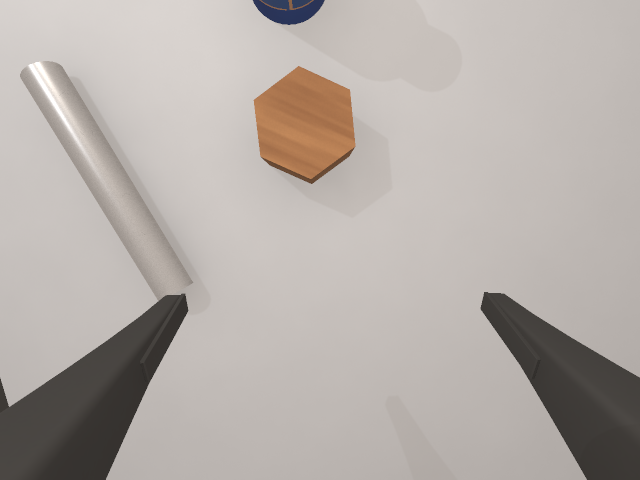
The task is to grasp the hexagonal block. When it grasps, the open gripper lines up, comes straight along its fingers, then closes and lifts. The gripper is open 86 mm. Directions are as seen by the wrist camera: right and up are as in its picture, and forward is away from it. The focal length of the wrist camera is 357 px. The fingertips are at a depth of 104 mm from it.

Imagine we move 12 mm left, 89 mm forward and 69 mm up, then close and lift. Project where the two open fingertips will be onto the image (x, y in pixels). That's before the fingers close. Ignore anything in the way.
(226, 146) and (385, 145)

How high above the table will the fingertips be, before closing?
20 mm

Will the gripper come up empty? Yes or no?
No

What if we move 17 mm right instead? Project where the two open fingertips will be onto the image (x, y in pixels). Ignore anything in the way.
(244, 301) and (538, 300)

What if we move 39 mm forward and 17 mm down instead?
(223, 328) and (437, 326)

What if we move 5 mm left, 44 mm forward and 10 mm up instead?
(213, 258) and (421, 257)

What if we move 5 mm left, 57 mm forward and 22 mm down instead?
(223, 329) and (414, 328)
